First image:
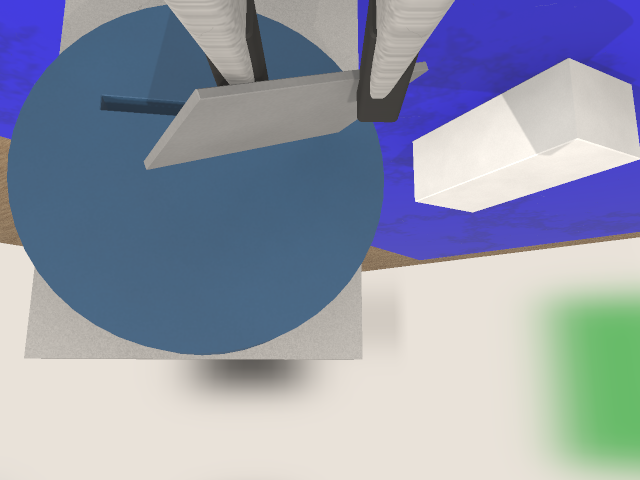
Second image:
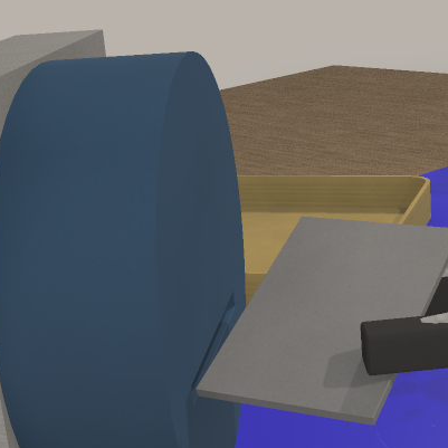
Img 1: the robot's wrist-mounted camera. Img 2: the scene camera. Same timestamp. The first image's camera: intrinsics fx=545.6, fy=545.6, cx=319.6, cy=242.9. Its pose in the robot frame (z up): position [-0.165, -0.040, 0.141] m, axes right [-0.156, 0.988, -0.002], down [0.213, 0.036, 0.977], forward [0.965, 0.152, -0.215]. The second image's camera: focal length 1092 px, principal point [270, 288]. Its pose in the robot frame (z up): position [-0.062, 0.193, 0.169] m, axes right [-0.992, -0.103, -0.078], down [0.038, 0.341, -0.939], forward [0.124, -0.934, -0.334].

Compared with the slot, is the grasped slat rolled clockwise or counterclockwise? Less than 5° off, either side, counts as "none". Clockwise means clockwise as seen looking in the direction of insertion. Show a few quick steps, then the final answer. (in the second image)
Across its leading end, its midline runs from [197, 391] to [301, 220]
Matched to the slot, that would run from [187, 347] to [307, 260]
So it's rolled about 22° counterclockwise
=> Counterclockwise
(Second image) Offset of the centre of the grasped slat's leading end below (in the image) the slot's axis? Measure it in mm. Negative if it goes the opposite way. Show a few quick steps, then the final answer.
Leading end at [253, 299], slot at [215, 341]
Gap along the axis ≈ 11.9 mm
Pushed straight in, it lands at [201, 301]
Its miss has a component of 40.7 px up in the image
Scale that way ≈ 4.26 px/mm
Offset = 40.7 / 4.26 = 9.6 mm
=> -9.6
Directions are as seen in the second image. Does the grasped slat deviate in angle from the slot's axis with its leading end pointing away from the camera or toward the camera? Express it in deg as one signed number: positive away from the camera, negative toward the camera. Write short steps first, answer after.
If it were straight, the grasped slat would be seen about 81° from end-on
It's seen about 62° from end-on
Its tail end leans 81 - 62 = 19° toward the camera, so its leading end points away from the camera
=> 19
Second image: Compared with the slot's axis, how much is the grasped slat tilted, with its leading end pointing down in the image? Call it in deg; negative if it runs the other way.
-8
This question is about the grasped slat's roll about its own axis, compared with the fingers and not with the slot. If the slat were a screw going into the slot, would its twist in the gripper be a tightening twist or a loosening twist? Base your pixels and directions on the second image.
It would be a loosening twist of 22 degrees.
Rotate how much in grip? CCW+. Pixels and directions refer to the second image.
-22°
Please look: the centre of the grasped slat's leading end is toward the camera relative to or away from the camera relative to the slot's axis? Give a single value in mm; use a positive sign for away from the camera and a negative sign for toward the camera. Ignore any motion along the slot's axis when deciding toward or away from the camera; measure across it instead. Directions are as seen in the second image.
-16.0
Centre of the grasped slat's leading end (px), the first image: [251, 145]
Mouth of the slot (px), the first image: [211, 110]
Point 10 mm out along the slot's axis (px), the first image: [210, 94]
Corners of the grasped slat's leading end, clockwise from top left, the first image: [145, 161], [334, 125], [337, 132], [147, 169]
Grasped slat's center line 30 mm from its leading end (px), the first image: [305, 98]
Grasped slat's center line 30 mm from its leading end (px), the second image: [376, 314]
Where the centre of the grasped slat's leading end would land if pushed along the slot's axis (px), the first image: [249, 161]
